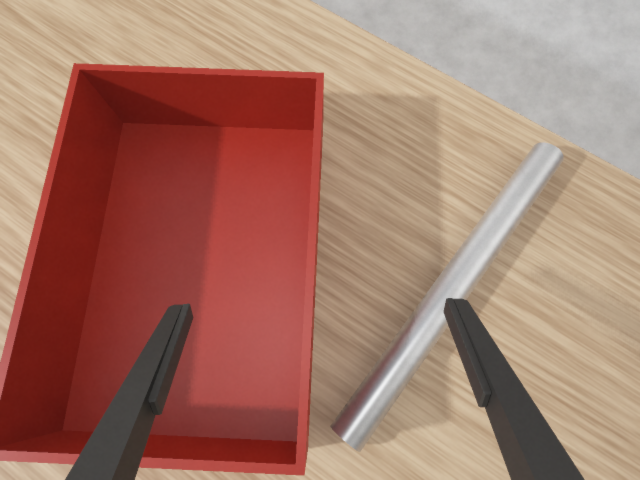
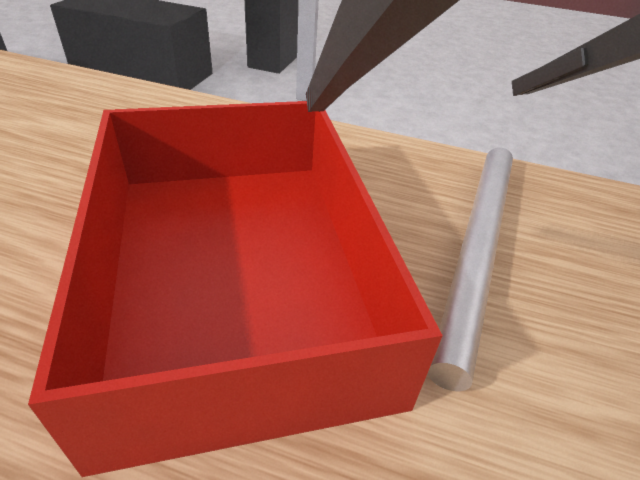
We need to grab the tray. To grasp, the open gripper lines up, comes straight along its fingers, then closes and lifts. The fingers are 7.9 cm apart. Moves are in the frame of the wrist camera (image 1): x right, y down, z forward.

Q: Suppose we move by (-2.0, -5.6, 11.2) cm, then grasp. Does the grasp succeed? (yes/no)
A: yes

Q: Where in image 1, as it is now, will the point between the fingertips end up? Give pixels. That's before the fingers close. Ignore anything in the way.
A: (284, 179)

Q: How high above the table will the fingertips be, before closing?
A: 3.0 cm
